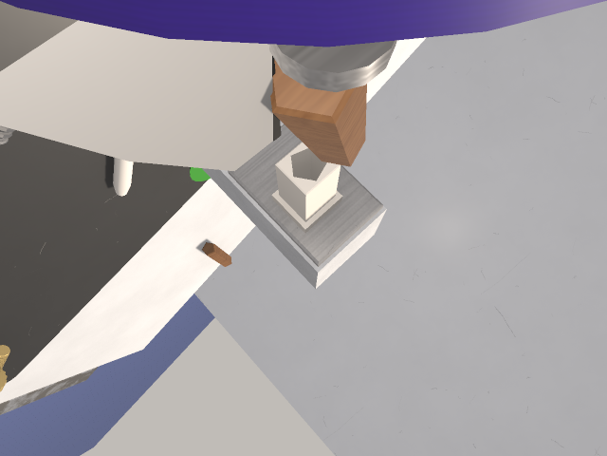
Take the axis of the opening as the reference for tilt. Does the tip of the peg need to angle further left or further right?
Further left
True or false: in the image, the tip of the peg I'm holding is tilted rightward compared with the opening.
True
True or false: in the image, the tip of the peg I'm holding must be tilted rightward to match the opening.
False
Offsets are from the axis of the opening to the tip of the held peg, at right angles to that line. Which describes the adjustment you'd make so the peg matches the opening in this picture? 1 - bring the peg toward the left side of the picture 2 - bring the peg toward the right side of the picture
1
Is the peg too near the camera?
Yes
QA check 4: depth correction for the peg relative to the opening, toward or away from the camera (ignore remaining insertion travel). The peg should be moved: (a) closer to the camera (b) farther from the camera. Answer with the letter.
b
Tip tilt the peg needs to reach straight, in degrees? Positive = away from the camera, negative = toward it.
-20.5°
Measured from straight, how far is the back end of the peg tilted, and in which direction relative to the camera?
20.5°, toward the camera
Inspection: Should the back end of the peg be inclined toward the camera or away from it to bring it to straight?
The back end should be inclined 20.5° away from the camera.
